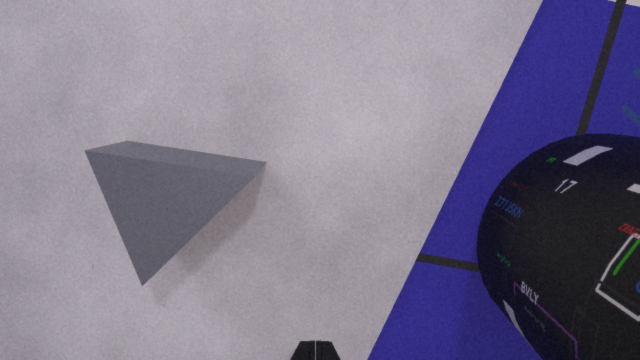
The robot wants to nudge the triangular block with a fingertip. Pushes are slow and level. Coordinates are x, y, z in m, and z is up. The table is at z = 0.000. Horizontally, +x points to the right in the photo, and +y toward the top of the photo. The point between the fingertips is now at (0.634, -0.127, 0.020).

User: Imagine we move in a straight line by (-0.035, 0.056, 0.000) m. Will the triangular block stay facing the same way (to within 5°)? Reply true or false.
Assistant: false
